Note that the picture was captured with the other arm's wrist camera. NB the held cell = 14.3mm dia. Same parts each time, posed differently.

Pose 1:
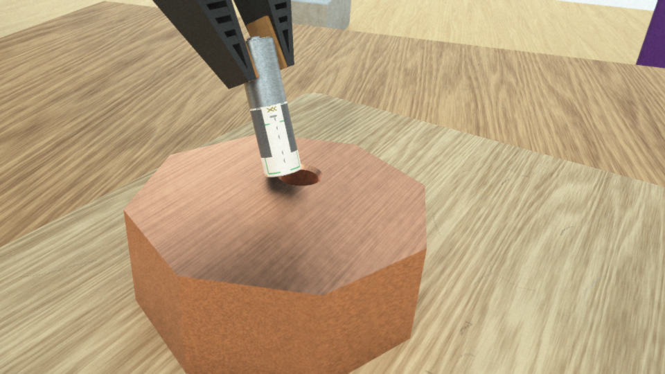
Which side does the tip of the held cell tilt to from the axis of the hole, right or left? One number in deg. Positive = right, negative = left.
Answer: 14
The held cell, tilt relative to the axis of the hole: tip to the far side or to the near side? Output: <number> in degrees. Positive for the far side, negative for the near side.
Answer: -19
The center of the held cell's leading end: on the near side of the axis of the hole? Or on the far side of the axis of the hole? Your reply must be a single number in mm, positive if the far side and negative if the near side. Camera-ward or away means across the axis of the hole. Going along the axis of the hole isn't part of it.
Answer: -3.9
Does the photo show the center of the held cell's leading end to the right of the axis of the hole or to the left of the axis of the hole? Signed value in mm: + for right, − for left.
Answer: -6.5
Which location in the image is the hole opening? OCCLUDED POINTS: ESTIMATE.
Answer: (300, 174)
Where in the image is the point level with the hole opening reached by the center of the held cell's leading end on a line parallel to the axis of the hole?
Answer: (283, 178)
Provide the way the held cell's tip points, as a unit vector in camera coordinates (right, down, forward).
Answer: [0.20, 0.96, 0.21]

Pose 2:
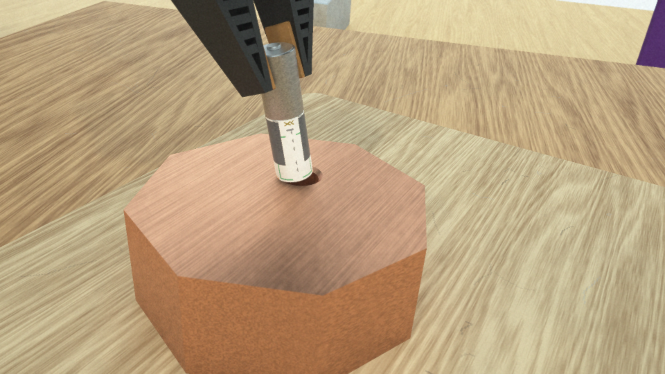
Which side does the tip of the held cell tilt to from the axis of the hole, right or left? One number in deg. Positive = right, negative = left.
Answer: 10
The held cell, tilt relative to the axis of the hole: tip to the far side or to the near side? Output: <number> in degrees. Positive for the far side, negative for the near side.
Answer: 3
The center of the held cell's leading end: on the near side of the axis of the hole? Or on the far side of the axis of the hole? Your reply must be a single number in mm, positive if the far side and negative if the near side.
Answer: -1.4
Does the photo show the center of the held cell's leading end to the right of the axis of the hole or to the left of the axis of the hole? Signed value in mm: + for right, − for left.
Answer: -2.2
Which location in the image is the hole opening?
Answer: (300, 174)
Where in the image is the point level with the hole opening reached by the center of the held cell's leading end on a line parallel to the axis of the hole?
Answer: (294, 176)
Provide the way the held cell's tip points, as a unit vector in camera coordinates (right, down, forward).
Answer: [0.10, 0.84, 0.54]

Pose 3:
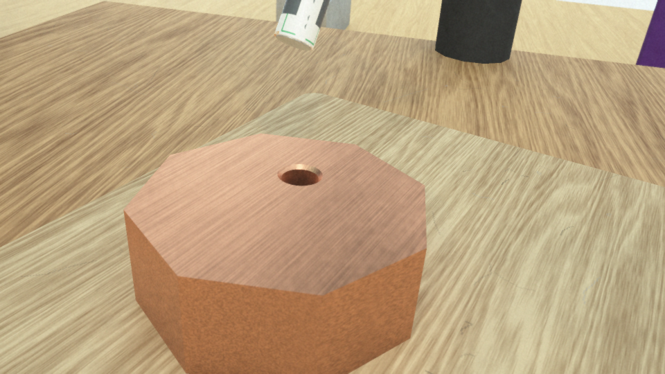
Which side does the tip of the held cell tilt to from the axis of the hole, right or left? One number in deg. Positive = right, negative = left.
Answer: -17
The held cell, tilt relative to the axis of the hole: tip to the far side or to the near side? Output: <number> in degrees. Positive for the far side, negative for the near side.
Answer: -28
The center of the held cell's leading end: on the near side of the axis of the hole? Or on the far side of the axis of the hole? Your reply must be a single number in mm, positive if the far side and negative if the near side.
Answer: 0.5
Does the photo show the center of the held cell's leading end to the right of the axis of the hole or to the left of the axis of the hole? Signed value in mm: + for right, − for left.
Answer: -4.4
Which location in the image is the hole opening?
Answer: (300, 174)
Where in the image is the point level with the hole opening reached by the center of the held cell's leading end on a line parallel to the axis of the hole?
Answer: (288, 173)
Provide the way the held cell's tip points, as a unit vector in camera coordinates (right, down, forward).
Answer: [-0.33, 0.94, 0.01]

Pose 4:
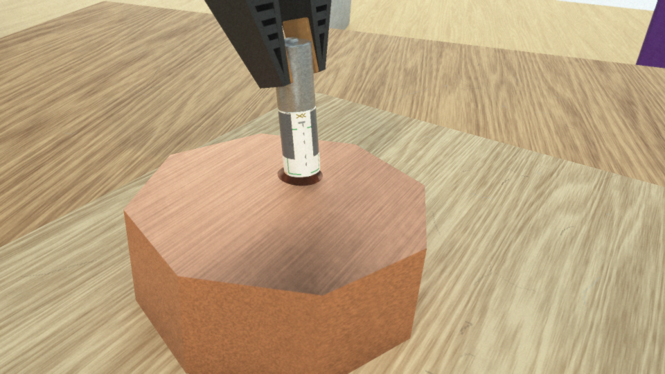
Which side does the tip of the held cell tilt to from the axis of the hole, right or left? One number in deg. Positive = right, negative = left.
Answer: 7
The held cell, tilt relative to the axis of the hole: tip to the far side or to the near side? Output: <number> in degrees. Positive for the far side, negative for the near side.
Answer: -4
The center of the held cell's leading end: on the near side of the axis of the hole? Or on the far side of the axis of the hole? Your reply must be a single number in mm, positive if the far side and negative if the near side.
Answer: 1.6
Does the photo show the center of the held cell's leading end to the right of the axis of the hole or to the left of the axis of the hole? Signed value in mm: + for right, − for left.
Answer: 0.7
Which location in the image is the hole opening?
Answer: (300, 174)
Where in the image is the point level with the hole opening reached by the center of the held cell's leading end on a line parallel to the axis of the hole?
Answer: (302, 172)
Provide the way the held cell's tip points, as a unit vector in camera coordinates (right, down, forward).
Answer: [0.05, 0.90, 0.44]

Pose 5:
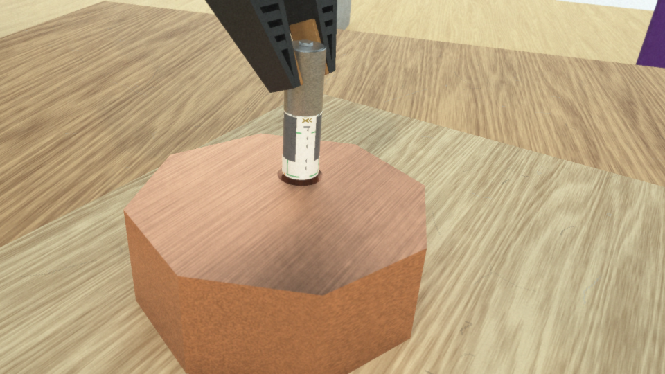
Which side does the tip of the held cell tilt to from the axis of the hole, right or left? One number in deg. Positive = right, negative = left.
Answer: 0
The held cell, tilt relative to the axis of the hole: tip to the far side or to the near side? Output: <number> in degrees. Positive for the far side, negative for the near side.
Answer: 0
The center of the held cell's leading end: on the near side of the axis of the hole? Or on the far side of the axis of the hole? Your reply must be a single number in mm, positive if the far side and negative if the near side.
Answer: 0.0
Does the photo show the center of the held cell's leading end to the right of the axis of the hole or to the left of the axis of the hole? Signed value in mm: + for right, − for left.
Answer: 0.0
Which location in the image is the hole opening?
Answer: (300, 174)
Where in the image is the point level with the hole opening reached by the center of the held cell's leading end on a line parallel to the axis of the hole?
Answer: (300, 174)
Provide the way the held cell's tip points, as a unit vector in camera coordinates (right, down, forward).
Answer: [-0.07, 0.87, 0.50]

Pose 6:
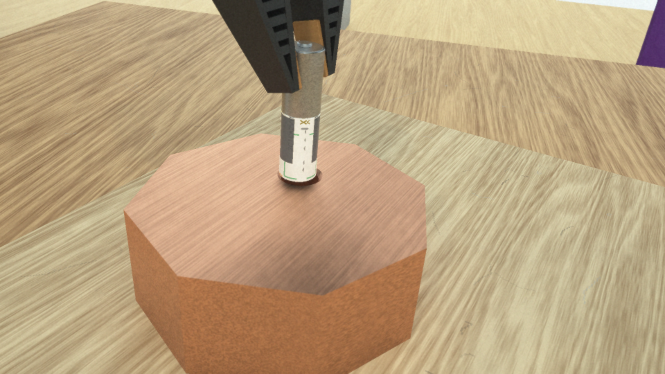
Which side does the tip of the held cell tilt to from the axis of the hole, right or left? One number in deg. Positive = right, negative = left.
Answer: -1
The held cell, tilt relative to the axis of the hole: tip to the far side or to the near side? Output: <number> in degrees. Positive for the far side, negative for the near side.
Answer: 0
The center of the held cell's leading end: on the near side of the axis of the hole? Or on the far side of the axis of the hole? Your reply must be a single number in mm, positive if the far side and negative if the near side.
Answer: -2.3
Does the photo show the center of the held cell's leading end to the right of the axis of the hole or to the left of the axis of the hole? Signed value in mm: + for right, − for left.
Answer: -1.0
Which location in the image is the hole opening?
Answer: (300, 174)
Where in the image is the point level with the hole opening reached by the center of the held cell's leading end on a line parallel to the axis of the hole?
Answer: (297, 177)
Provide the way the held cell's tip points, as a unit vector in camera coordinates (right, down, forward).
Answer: [-0.08, 0.86, 0.50]

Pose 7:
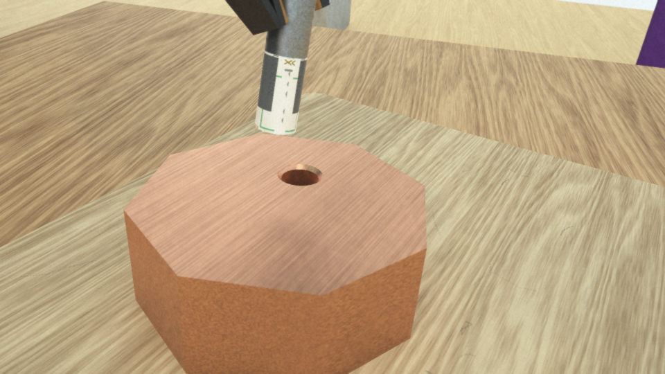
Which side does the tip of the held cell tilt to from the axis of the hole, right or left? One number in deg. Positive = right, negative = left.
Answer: -7
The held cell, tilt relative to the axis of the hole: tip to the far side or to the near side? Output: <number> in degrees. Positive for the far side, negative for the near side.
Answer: -7
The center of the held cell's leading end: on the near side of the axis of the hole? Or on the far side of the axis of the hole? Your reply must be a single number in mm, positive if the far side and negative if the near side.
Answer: -14.1
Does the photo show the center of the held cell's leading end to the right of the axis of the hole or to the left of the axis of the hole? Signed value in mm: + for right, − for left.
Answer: -9.7
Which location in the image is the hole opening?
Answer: (300, 174)
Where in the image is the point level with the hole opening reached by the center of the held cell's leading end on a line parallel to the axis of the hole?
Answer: (273, 191)
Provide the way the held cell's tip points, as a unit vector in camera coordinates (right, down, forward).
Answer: [-0.18, 0.91, 0.37]

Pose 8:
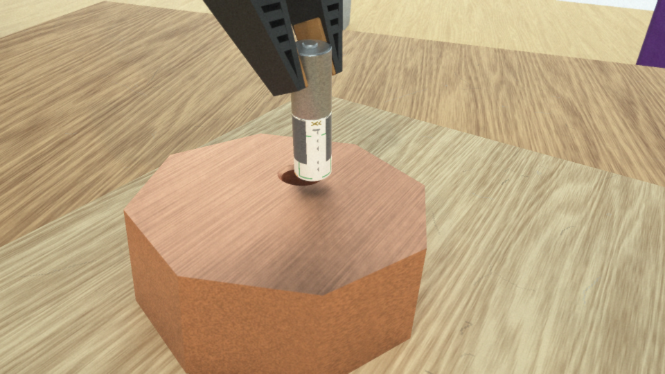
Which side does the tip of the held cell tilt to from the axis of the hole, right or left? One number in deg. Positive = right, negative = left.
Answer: 4
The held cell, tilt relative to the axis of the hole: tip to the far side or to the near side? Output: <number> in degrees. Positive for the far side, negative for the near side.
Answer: 6
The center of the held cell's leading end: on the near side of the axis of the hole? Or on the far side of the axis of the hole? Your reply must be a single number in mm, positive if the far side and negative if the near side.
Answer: -4.1
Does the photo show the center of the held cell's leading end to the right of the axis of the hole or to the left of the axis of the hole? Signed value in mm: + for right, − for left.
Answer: 4.9
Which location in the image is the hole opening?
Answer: (300, 174)
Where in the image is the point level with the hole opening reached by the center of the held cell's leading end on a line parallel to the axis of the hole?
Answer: (312, 180)
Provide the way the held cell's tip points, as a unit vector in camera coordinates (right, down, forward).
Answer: [0.00, 0.81, 0.59]
